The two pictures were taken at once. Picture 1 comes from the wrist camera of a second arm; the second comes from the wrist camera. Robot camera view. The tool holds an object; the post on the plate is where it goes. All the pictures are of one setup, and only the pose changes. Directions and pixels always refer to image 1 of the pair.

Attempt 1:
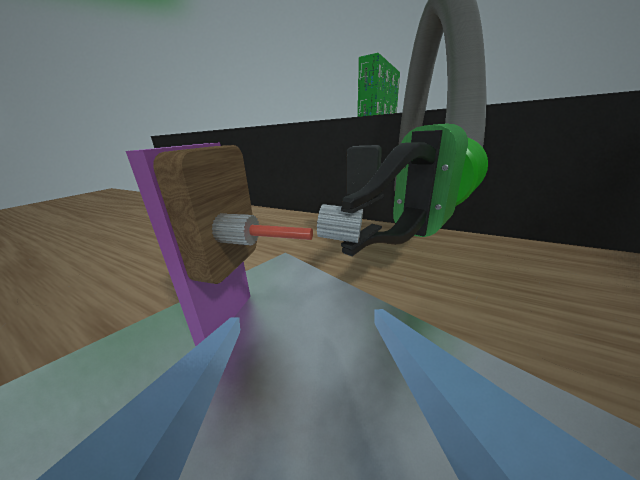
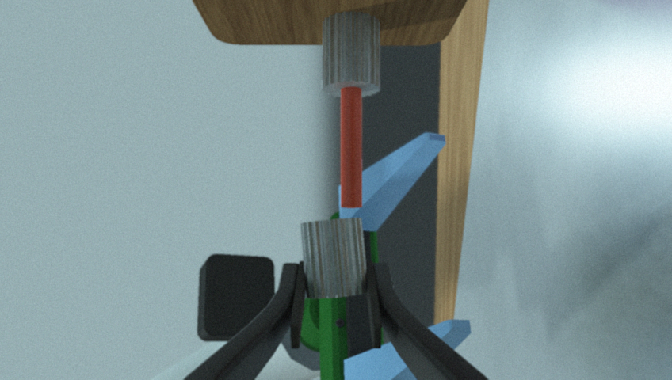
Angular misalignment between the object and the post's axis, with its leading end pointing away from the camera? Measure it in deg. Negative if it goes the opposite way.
-2
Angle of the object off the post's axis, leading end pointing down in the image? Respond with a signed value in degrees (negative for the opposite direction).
-5
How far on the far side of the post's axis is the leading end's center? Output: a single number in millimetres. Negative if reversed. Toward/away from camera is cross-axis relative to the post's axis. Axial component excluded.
2.5

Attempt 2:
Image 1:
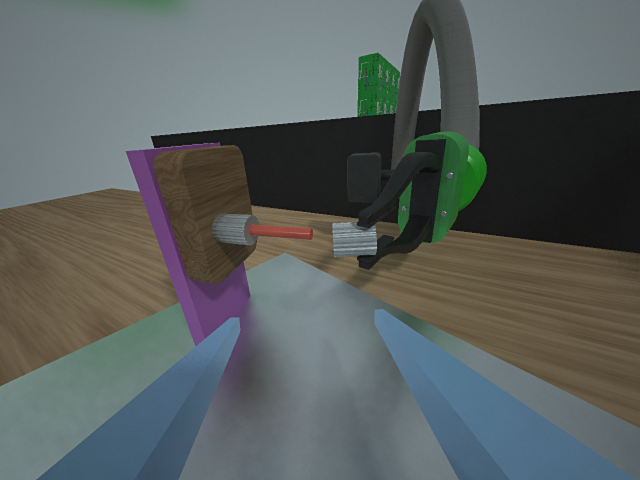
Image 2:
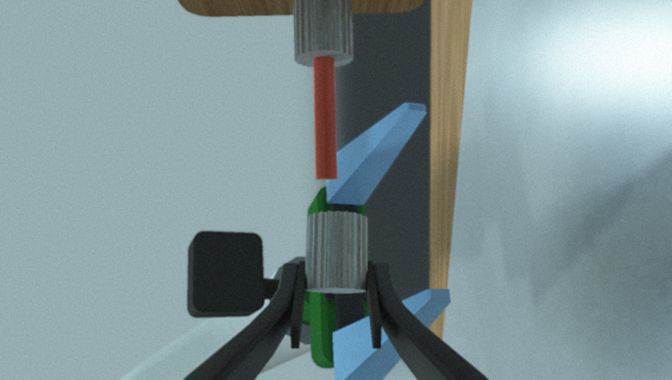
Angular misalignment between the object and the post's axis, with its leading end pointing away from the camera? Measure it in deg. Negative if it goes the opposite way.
-10
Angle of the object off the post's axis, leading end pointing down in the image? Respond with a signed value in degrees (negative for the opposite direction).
7
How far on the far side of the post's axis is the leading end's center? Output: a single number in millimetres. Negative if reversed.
2.2

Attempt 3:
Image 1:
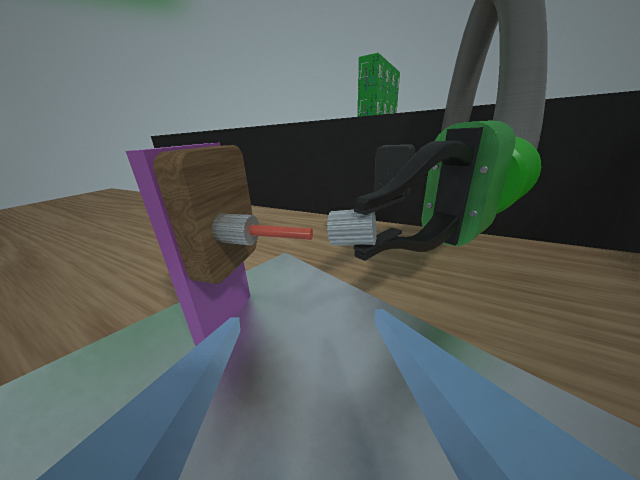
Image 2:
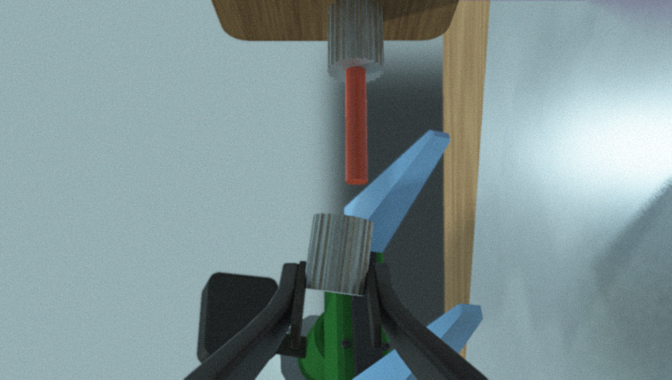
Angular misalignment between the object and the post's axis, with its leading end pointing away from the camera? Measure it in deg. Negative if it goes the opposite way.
5
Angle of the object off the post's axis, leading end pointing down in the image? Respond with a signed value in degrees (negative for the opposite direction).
6
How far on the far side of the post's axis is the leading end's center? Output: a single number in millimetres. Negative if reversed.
-1.6
